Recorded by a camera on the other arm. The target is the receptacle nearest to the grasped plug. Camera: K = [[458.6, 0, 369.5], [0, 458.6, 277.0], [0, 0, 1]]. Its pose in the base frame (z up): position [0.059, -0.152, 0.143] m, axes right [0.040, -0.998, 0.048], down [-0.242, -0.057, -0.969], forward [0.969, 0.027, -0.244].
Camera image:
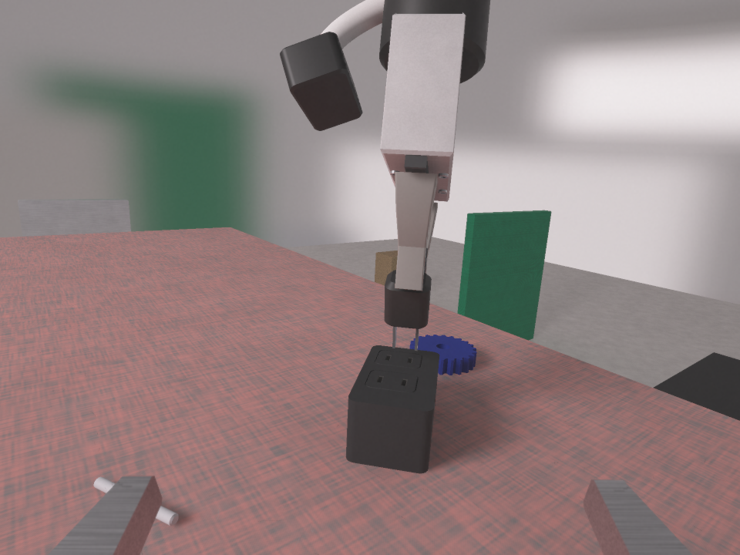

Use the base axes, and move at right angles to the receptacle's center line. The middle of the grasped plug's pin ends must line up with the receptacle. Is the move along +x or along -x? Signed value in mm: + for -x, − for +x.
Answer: -0.6
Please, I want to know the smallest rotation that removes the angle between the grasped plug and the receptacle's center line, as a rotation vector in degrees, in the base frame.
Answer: [2, 18, 0]
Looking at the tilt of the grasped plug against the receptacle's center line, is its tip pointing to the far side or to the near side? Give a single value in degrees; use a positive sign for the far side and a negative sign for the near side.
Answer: 18.3
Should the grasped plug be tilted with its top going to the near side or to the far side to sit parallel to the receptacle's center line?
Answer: Far side
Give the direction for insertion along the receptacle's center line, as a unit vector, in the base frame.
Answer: [0.00, 0.00, -1.00]
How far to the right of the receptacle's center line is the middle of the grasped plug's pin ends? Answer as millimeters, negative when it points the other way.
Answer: 3.1
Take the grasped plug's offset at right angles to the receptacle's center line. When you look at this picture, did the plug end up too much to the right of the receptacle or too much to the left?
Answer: right
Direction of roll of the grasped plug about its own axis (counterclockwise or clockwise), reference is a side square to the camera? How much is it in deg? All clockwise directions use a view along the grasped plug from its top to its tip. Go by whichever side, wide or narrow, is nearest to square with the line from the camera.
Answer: Clockwise, 4.6°
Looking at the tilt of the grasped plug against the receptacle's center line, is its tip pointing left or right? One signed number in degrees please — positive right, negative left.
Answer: 1.3
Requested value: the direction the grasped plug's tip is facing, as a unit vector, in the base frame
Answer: [0.31, -0.04, -0.95]
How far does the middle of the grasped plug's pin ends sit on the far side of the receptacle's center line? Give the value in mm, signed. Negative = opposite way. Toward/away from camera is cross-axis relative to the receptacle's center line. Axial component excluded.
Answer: -0.4
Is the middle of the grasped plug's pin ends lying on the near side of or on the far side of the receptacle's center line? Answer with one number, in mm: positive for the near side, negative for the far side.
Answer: 0.4
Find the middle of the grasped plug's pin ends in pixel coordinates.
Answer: [405, 346]
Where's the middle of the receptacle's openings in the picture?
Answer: [399, 358]
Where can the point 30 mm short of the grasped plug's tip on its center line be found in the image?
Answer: [407, 303]
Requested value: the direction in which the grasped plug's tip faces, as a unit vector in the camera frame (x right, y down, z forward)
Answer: [0.01, 0.85, 0.53]
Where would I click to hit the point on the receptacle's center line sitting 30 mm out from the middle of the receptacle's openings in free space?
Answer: [402, 309]
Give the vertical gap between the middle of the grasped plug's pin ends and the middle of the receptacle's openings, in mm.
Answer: 8.1 mm
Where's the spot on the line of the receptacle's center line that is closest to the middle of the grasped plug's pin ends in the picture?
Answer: [399, 345]
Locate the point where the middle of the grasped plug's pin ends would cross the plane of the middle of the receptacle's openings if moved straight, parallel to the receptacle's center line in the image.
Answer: [404, 359]
